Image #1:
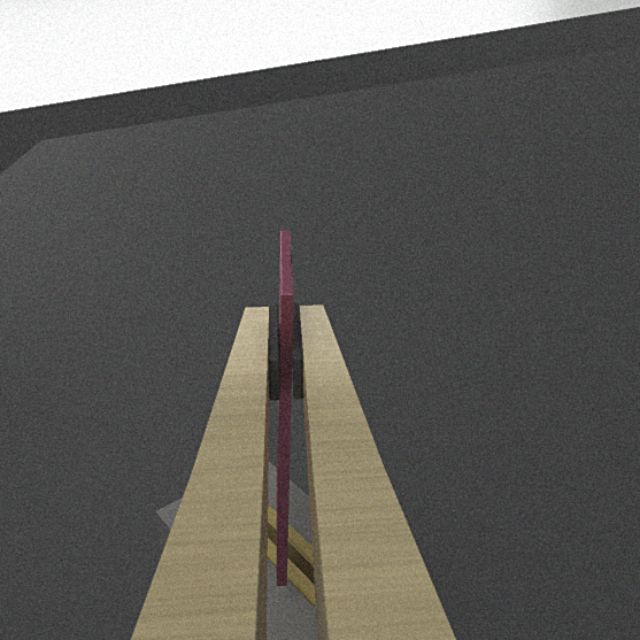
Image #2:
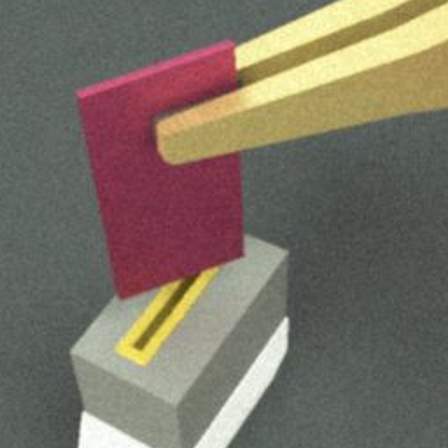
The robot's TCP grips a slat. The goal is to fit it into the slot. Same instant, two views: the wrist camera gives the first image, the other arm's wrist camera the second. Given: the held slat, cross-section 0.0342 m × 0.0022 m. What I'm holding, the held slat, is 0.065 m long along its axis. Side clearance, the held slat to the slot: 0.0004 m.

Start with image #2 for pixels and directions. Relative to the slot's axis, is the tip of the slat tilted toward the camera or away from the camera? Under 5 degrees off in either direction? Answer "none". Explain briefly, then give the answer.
Tip at (181, 276)
50 mm back along its center line: (162, 124)
If it were straight, that would be at (168, 130)
The difference has a component of 5.9 px away from the camera
At about 3.16 px/mm, that's 5.9 / 3.16 = 1.9 mm
Its tail end leans asin(1.9 / 50) = 2° that way, so its tip points toward the camera
=> none
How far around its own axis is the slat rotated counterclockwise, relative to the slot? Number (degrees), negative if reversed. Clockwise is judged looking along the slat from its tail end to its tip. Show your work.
Across its tip, its midline runs from (118, 299) to (242, 254)
Matched to the slot, that would run from (144, 322) to (215, 233)
So it's rolled about 36° clockwise
=> -36
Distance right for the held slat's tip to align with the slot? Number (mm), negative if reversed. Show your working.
Tip at (181, 276), slot at (173, 299)
Gap along the axis ≈ 6.0 mm
Pushed straight in, it lands at (182, 291)
Its miss has a component of 9.9 px right
Scale that way ≈ 3.86 px/mm
Offset = 9.9 / 3.86 = 2.6 mm
=> -2.6
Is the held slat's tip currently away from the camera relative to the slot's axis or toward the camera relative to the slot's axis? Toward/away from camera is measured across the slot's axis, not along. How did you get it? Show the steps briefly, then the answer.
Image #2: tip at (181, 276), slot at (173, 299)
Image #1: tip at (281, 523), slot at (274, 534)
Let g be the gap along the axis, d the offset away from image #2's camera, and s the offset to the right in image #2
s ≈ 2.6 mm
In image #2 it looks 5.7 mm out along the axis: 0.61 g + 0.79 d - 0.01 s = 5.7
In image #1 it looks 2.1 mm out along the axis: 0.72 g - 0.23 d - 0.66 s = 2.1
Solving: g = 6.1 mm, d = 2.5 mm
=> Away
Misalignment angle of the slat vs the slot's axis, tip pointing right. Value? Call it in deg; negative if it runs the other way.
1
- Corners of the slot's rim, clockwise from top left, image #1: (229, 497), (239, 491), (327, 578), (316, 585)
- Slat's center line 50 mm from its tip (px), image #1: (284, 326)
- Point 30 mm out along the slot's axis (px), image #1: (270, 426)
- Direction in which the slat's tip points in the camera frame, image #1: [-0.04, 0.95, 0.30]
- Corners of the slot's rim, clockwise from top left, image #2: (203, 252), (213, 256), (141, 350), (131, 345)
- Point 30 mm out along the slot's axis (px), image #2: (165, 221)
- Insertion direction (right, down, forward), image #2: [0.14, 0.59, 0.79]
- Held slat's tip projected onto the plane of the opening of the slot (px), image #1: (281, 544)
